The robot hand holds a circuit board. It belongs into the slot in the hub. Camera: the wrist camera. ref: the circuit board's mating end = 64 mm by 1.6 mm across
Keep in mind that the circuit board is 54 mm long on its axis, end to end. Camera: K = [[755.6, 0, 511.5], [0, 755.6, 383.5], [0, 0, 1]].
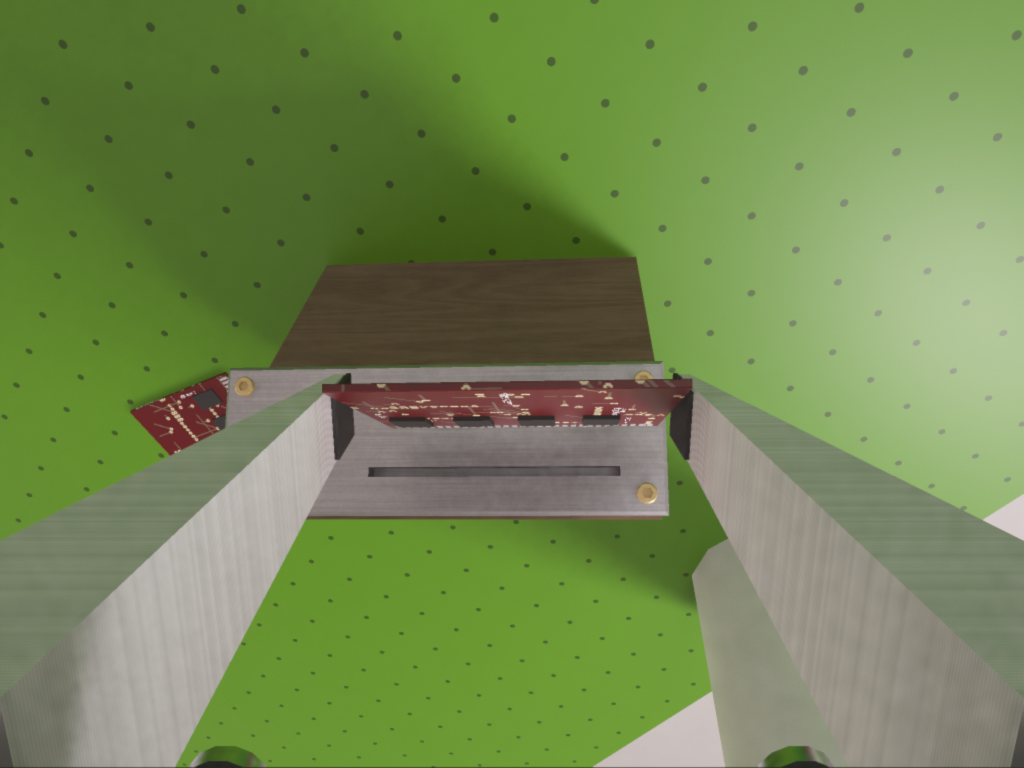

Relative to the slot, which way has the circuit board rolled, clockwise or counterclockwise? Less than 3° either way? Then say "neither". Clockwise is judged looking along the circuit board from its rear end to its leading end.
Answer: neither
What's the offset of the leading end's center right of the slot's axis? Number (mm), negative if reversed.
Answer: 9
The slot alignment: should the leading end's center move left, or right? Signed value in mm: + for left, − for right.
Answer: 9
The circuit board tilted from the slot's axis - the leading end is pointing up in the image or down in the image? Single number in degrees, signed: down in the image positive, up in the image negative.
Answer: 0
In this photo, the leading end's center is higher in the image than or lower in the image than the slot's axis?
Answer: higher
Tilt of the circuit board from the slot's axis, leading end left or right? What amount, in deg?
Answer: 0°
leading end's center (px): (523, 423)
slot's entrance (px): (492, 471)
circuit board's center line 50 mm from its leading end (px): (505, 389)
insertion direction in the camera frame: [0.08, 0.17, 0.98]
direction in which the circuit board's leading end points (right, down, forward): [0.08, 0.17, 0.98]
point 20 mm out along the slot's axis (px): (483, 466)
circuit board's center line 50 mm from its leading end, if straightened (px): (505, 389)
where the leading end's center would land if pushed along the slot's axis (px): (526, 429)
